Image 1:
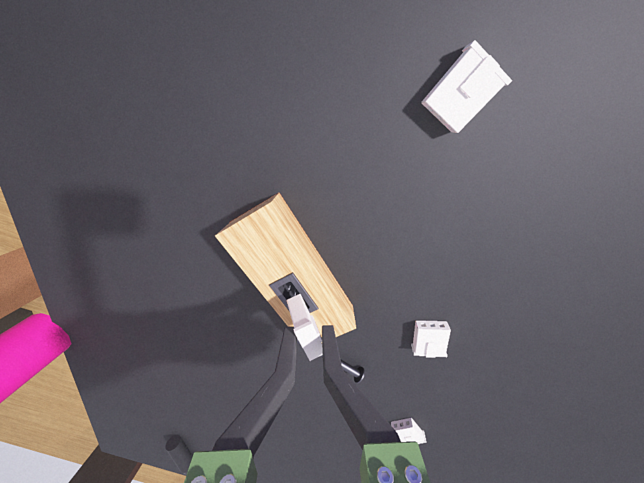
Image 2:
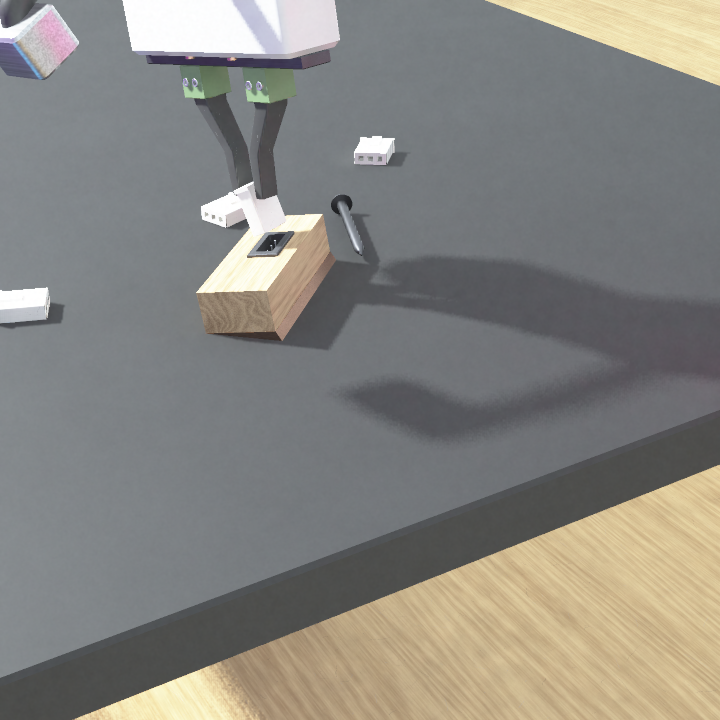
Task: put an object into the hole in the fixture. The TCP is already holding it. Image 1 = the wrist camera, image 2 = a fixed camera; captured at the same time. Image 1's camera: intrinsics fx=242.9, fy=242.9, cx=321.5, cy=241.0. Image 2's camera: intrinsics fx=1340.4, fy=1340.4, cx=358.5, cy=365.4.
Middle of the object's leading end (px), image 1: (299, 309)
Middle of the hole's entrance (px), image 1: (294, 298)
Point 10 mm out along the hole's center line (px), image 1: (292, 308)
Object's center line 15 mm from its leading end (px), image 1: (305, 327)
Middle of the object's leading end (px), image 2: (270, 229)
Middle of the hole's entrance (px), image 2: (270, 242)
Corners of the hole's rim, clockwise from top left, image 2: (269, 234), (285, 233), (272, 250), (255, 251)
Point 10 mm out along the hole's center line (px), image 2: (266, 224)
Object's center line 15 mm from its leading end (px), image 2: (259, 202)
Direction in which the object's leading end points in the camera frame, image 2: [0.36, 0.91, 0.21]
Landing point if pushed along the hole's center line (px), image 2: (272, 238)
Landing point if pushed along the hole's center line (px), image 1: (300, 304)
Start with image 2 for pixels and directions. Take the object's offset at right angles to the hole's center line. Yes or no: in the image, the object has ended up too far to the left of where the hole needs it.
No
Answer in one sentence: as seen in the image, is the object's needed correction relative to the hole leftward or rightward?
Its needed correction is leftward.
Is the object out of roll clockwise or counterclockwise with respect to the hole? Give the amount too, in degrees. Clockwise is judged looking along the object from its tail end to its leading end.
12° clockwise
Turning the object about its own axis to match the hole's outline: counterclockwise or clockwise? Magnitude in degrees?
12° counterclockwise
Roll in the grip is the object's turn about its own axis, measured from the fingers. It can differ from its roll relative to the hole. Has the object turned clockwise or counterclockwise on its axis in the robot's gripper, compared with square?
Counterclockwise
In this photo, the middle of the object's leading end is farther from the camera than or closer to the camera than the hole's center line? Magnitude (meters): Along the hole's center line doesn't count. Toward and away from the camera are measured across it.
0.006 m farther
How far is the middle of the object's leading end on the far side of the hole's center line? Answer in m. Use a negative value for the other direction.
+0.006
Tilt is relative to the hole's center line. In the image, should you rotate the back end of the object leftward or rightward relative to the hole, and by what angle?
Rightward, 10°
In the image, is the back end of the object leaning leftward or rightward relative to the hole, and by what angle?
Leftward, 10°
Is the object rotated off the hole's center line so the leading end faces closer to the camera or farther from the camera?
Closer
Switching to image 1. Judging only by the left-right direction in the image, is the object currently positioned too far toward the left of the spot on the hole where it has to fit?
No
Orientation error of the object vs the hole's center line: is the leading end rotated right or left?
Left
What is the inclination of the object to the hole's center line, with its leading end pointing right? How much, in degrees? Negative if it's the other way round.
-18
